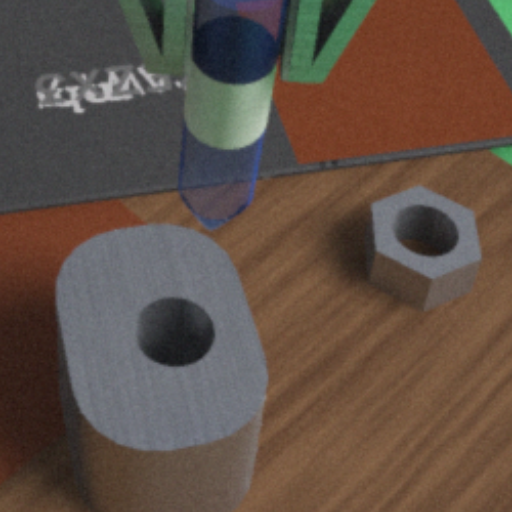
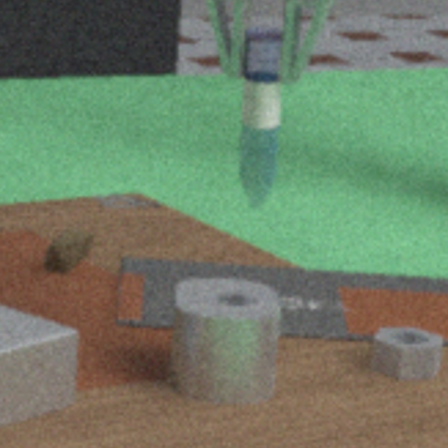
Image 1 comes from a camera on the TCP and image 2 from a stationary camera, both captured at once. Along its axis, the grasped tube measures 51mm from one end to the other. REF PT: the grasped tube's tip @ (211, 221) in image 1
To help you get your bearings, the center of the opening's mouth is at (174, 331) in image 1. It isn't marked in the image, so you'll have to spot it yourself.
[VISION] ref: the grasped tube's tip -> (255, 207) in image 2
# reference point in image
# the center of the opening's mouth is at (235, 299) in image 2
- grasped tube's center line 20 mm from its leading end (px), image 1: (222, 140)
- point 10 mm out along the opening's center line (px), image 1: (177, 291)
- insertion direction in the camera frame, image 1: [-0.03, 0.78, 0.63]
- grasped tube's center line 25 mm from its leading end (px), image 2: (260, 123)
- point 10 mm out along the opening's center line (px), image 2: (238, 266)
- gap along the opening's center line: 28 mm
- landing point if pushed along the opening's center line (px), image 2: (248, 302)
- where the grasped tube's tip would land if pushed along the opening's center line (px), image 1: (200, 340)

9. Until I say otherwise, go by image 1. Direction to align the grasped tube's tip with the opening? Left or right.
left

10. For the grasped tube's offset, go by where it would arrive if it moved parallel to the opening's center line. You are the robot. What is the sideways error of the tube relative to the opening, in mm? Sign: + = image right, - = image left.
+4 mm

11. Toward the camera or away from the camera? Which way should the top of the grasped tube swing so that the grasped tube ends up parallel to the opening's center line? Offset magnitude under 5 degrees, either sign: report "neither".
away

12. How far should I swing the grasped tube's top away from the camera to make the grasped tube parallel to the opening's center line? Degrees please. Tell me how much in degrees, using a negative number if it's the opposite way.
8.8

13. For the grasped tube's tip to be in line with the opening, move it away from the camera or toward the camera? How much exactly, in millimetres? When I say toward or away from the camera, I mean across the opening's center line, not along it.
1 mm away

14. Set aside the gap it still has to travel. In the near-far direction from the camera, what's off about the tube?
It's too near the camera.

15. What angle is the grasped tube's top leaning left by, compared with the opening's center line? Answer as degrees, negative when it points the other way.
-1.0

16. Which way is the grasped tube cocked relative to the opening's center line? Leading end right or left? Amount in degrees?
1.0 degrees left

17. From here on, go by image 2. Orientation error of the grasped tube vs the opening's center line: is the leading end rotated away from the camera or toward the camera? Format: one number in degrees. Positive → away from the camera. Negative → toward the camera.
8.8

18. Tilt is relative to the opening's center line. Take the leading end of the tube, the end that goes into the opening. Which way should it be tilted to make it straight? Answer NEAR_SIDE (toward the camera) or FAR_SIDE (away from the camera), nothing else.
NEAR_SIDE

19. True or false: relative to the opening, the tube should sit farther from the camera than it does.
True
